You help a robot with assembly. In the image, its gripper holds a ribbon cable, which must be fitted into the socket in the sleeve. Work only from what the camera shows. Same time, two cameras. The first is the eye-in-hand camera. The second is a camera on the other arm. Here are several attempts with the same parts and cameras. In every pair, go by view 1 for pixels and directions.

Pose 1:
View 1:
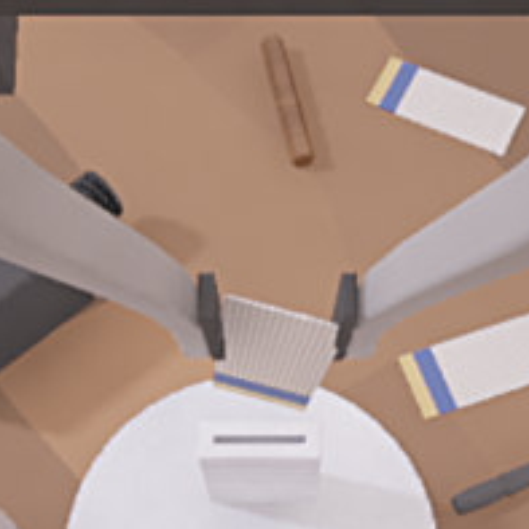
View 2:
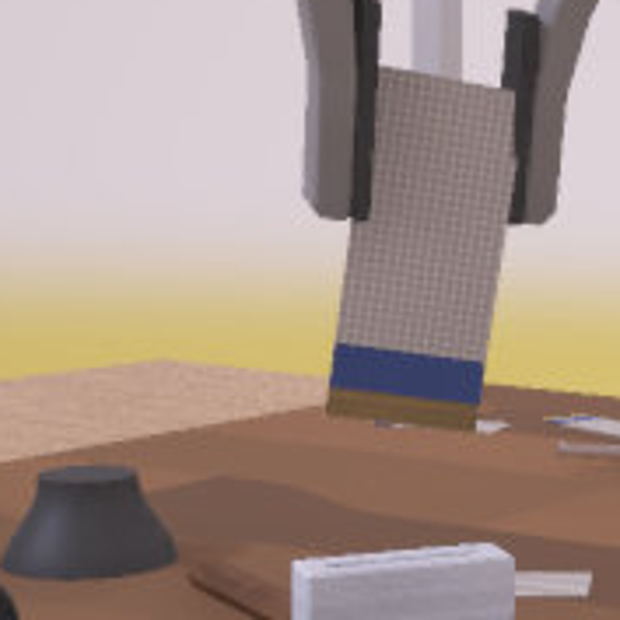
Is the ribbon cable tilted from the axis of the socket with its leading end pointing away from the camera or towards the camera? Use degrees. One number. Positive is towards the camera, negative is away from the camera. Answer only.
-6
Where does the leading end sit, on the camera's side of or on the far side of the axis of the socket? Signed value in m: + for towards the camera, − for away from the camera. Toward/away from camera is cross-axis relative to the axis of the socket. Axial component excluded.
-0.0027
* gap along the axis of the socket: 0.0181 m

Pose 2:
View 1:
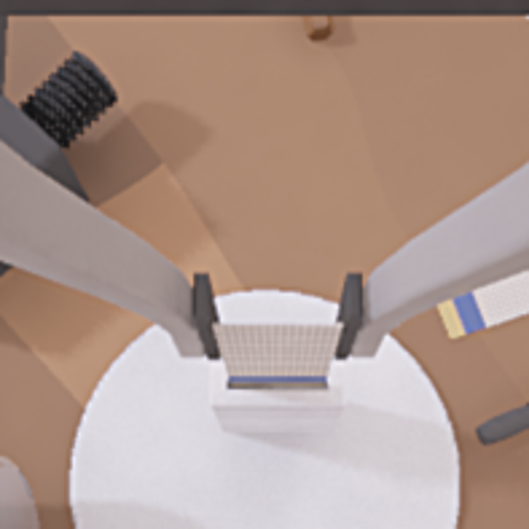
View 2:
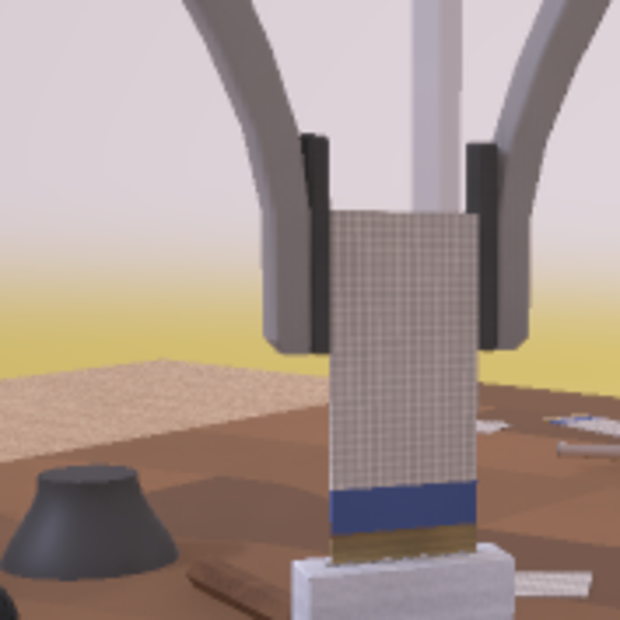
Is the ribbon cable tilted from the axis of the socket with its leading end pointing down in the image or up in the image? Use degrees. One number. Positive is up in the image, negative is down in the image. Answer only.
0
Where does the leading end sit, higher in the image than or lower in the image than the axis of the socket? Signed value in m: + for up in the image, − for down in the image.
0.0000
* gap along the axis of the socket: 0.0001 m

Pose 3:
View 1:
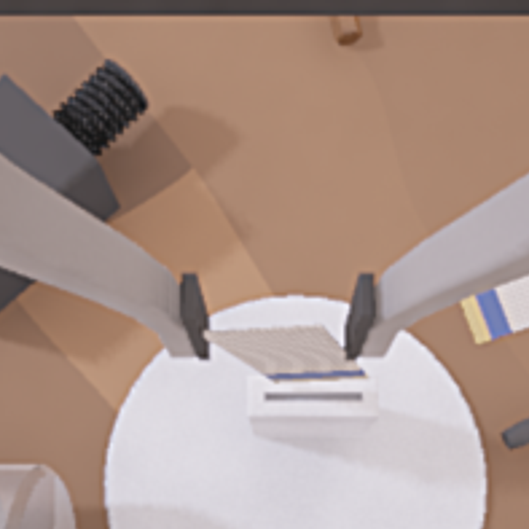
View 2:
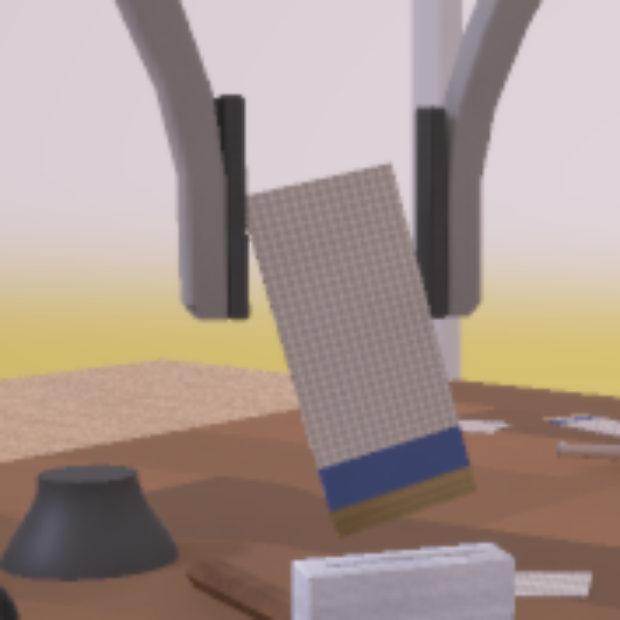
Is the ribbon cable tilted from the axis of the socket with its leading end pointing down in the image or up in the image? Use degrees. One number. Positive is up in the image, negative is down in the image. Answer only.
0
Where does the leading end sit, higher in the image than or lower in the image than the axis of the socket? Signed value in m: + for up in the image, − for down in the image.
0.0026
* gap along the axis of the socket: 0.0054 m
